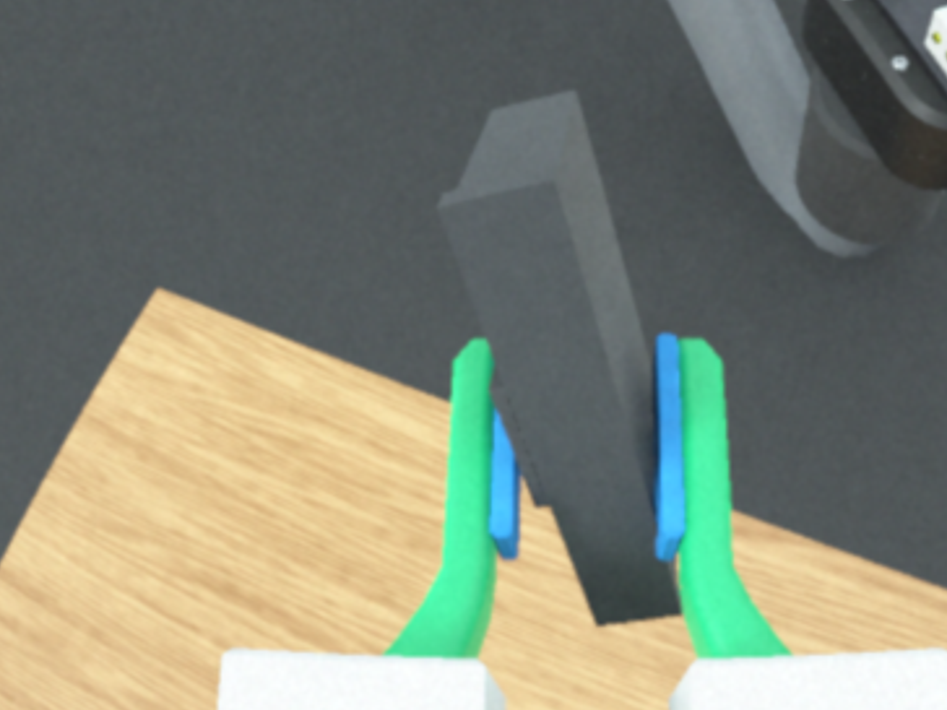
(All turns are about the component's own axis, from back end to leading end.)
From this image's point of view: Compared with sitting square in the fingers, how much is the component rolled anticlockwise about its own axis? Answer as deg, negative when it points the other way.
15

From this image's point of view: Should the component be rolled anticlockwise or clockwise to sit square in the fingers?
Clockwise
